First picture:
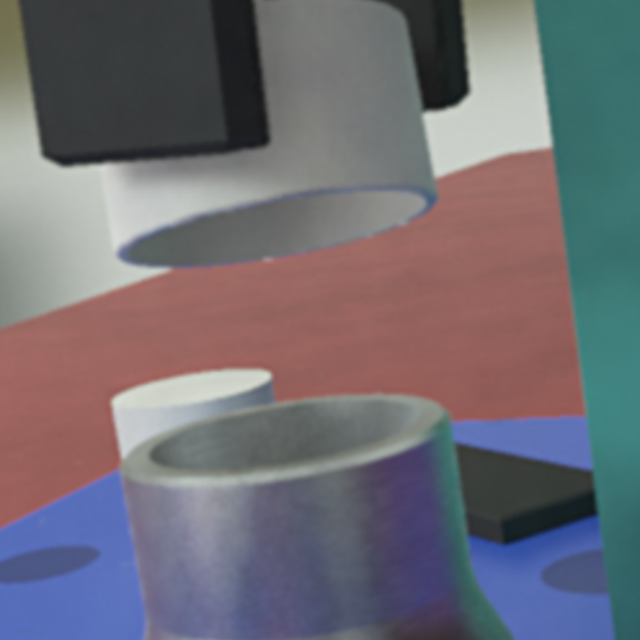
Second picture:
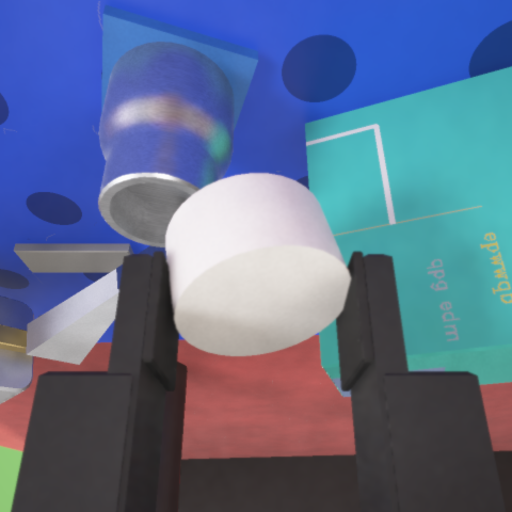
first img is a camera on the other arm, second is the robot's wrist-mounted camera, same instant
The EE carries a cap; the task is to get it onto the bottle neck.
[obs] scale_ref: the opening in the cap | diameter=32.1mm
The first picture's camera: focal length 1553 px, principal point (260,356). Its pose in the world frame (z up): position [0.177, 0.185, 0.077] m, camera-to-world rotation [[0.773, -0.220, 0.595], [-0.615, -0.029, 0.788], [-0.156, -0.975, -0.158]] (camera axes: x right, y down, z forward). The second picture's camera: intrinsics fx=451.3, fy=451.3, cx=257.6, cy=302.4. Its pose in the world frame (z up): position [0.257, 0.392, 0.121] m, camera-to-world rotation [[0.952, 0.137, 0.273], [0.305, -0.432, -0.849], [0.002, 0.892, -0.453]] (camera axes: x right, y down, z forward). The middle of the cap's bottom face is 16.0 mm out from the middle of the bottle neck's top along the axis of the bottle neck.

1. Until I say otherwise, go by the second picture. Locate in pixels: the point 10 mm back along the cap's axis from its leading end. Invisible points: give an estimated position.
(255,272)
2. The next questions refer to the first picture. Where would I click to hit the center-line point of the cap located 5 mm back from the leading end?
(269,185)
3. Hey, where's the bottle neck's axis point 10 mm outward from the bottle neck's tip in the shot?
(266,325)
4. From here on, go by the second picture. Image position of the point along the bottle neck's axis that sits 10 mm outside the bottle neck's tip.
(155,248)
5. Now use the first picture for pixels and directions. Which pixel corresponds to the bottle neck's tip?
(283,432)
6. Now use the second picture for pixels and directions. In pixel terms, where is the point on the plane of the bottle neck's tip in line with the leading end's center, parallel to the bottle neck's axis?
(246,181)
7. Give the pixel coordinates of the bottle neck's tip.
(159,216)
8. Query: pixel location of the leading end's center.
(246,238)
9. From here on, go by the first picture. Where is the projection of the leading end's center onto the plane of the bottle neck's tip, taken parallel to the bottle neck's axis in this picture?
(300,378)
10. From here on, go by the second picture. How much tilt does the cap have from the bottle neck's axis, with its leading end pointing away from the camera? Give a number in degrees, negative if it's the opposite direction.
11
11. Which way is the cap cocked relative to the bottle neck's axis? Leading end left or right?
Left
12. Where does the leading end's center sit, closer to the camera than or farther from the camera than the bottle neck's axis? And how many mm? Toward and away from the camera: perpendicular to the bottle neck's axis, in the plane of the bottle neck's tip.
16 mm closer
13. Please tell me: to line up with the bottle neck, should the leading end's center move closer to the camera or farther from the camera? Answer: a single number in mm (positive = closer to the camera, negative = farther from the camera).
-16
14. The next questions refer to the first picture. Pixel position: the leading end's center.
(277,231)
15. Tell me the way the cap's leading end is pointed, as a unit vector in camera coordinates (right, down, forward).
[0.17, 0.98, -0.10]
